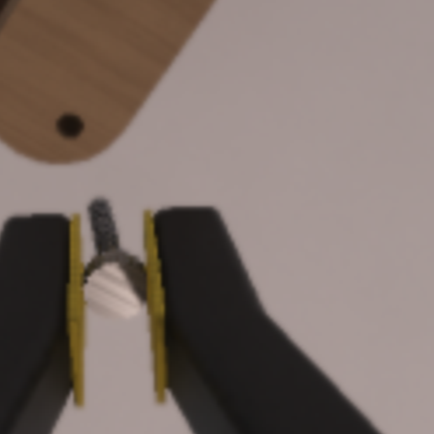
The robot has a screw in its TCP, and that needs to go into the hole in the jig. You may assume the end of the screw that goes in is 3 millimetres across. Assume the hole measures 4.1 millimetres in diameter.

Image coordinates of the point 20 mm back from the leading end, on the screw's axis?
[116, 291]
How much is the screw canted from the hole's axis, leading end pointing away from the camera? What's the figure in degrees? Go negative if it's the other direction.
0
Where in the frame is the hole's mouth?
[69, 126]
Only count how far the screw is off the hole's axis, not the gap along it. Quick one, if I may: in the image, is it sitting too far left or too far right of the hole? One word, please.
right
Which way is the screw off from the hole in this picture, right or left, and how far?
Right, 4.0 mm
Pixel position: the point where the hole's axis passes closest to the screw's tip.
[66, 207]
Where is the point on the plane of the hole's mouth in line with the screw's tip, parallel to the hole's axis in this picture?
[96, 125]
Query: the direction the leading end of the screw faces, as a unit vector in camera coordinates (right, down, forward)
[0.02, -0.53, 0.85]
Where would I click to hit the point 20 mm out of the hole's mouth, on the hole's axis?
[67, 182]
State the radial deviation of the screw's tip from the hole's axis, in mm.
4.0 mm
